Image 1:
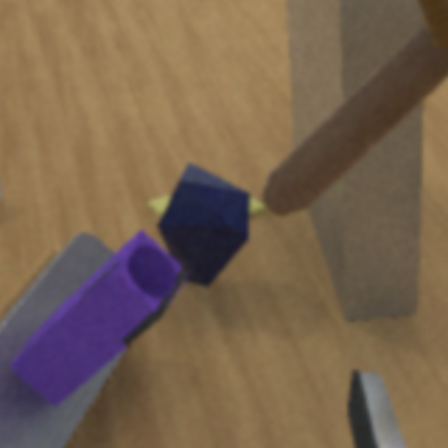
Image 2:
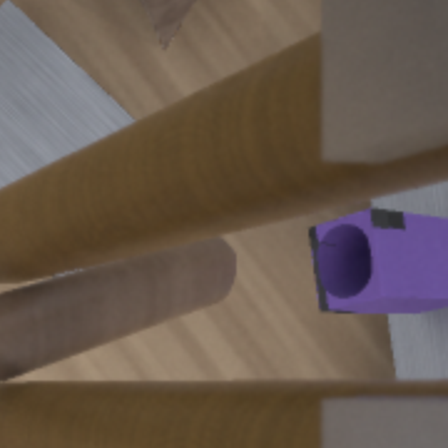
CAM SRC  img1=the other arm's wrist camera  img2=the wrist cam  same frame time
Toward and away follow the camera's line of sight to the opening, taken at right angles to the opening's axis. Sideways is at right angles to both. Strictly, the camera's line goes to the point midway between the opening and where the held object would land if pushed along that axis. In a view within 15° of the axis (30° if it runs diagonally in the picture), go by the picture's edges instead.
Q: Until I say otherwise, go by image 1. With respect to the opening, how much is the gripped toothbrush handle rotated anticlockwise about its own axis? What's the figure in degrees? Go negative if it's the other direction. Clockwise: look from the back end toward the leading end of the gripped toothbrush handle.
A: -20
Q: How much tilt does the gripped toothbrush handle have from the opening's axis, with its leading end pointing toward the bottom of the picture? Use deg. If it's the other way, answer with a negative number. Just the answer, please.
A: 2
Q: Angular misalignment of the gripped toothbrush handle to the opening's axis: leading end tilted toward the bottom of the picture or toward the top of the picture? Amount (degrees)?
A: 2° down
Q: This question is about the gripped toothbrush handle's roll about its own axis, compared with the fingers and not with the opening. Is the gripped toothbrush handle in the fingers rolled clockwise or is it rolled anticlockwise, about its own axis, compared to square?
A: clockwise
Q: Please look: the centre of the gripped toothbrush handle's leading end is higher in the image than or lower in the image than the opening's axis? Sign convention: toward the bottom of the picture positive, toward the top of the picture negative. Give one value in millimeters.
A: 6
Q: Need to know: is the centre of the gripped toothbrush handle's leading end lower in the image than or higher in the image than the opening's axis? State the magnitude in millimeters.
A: 6 mm lower
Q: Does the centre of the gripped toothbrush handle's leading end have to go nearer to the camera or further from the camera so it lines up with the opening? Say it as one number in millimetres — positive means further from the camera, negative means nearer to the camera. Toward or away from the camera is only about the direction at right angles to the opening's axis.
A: -1
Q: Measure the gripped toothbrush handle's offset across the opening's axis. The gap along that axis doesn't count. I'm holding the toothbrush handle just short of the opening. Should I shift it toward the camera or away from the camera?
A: I should shift it toward the camera.
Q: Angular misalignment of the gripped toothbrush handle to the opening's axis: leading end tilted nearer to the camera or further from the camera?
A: nearer
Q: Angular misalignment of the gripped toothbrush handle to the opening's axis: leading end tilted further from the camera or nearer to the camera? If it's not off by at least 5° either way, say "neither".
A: nearer
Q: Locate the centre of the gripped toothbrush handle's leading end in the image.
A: [273, 205]
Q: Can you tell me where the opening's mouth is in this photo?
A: [152, 271]
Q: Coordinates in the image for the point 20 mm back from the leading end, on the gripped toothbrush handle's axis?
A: [352, 130]
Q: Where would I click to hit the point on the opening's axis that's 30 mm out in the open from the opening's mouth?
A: [252, 181]
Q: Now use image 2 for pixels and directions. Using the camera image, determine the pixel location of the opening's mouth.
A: [344, 261]
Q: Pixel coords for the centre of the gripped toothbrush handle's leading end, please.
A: [223, 264]
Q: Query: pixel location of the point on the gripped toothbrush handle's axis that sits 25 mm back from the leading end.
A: [134, 293]
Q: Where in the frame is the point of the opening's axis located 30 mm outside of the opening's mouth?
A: [249, 254]
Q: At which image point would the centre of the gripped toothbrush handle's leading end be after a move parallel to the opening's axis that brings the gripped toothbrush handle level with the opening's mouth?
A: [316, 270]
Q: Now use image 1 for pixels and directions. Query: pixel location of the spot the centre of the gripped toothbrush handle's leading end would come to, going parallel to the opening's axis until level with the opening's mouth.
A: [174, 290]
